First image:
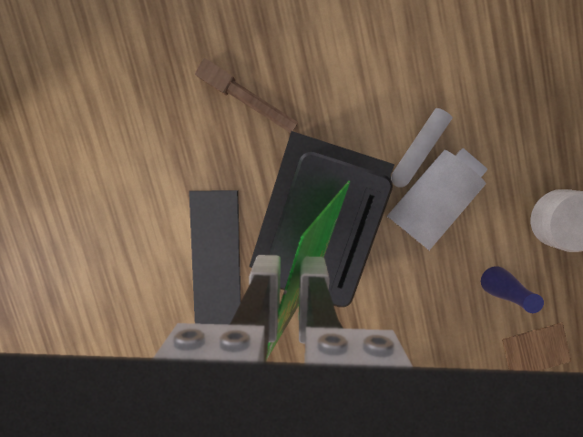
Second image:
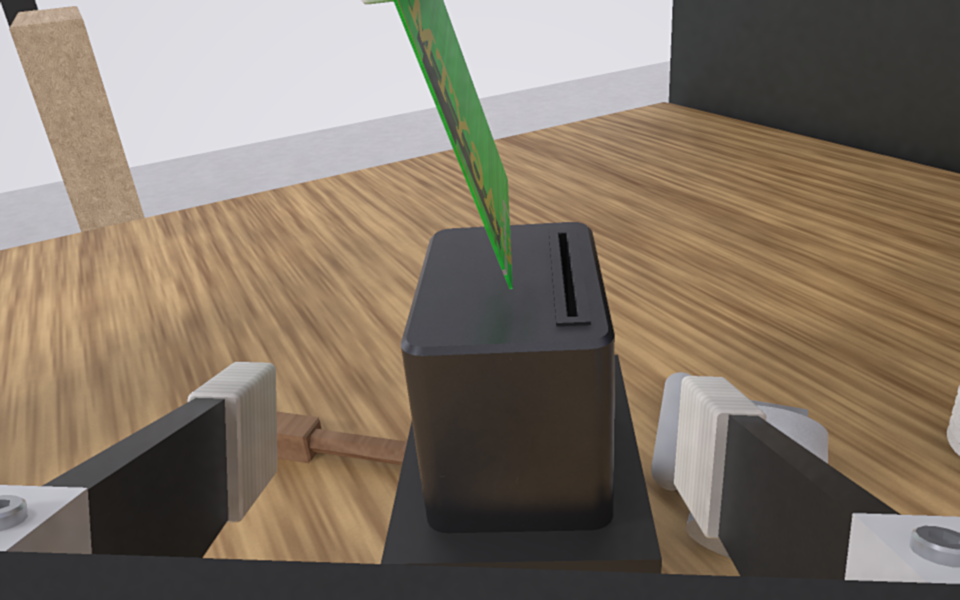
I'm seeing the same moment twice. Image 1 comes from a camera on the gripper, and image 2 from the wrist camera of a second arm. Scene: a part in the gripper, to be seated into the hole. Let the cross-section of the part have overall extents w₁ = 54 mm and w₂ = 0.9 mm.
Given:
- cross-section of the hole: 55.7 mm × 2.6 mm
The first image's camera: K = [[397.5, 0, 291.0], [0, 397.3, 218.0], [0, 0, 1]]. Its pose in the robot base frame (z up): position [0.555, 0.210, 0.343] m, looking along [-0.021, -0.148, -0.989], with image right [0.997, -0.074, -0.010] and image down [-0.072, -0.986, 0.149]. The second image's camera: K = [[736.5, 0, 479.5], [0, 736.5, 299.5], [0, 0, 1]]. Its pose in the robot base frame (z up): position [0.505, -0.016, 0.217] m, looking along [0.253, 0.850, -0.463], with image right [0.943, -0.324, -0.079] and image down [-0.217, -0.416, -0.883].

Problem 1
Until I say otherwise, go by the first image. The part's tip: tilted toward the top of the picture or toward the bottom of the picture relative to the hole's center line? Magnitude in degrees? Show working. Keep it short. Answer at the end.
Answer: Tip at (333, 227)
50 mm back along its center line: (308, 264)
If it were straight, that would be at (344, 249)
The difference has a component of 17.2 px toward the bottom of the picture
At about 2.37 px/mm, that's 17.2 / 2.37 = 7.3 mm
Its tail end leans asin(7.3 / 50) = 8° that way, so its tip points toward the top of the picture
Answer: up, 8°
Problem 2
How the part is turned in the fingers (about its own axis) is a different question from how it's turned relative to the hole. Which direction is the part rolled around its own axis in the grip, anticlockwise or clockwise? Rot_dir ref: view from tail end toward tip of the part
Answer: clockwise
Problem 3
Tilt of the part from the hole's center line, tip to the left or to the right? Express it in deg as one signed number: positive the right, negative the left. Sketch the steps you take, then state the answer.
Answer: Tip at (333, 227)
50 mm back along its center line: (308, 264)
If it were straight, that would be at (344, 249)
The difference has a component of 35.4 px to the left
At about 2.43 px/mm, that's 35.4 / 2.43 = 14.6 mm
Its tail end leans asin(14.6 / 50) = 17° that way, so its tip points to the right
Answer: 17
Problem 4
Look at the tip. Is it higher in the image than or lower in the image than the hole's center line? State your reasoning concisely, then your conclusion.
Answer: Tip at (333, 227), hole at (355, 242)
Gap along the axis ≈ 11.1 mm
Pushed straight in, it lands at (331, 224)
Its miss has a component of 18.1 px toward the top of the picture
Scale that way ≈ 1.76 px/mm
Offset = 18.1 / 1.76 = 10.3 mm
Answer: higher
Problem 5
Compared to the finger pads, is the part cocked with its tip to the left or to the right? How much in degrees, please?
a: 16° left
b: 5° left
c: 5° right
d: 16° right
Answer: d
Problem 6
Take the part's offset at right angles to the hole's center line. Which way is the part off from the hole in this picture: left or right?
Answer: left
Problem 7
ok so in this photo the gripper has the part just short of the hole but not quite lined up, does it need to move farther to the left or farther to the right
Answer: farther to the right
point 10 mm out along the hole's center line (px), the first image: (358, 246)
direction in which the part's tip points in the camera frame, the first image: [0.30, -0.28, 0.91]
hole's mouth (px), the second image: (567, 269)
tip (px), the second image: (508, 229)
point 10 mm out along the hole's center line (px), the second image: (566, 237)
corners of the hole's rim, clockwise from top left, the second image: (558, 232), (566, 232), (578, 316), (567, 316)
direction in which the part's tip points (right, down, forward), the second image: [0.32, 0.72, 0.62]
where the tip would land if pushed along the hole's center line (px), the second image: (511, 264)
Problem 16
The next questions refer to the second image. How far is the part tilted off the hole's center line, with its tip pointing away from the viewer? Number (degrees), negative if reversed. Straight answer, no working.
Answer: 13
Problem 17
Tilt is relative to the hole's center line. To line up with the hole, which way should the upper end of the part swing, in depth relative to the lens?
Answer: Away from the lens
